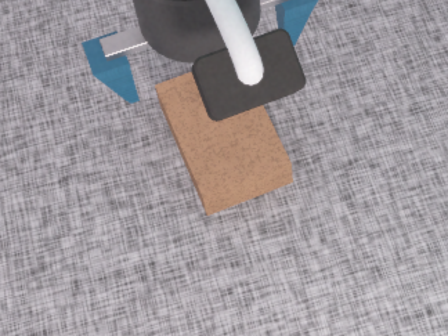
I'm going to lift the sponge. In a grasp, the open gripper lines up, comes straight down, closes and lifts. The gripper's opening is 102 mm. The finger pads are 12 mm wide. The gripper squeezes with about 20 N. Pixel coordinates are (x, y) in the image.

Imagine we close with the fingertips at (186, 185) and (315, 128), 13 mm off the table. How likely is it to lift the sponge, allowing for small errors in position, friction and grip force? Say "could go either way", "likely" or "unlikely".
likely
